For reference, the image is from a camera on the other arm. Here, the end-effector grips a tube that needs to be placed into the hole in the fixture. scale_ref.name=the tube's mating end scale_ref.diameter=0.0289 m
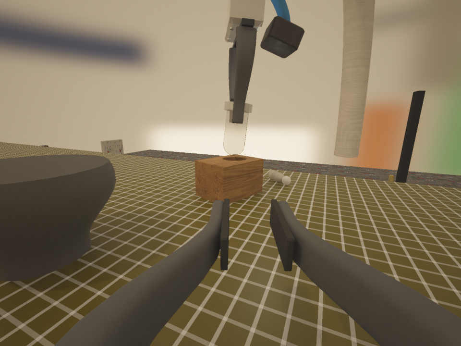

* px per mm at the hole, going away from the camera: 0.1
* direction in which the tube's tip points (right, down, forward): [-0.11, 0.97, 0.22]
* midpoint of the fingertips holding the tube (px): (235, 123)
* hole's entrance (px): (234, 158)
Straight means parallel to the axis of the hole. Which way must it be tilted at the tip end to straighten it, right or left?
right
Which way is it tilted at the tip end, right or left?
left
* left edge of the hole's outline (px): (222, 158)
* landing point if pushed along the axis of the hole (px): (232, 158)
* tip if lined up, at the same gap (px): (234, 155)
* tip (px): (232, 155)
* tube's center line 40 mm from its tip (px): (236, 125)
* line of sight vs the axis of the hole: 80°
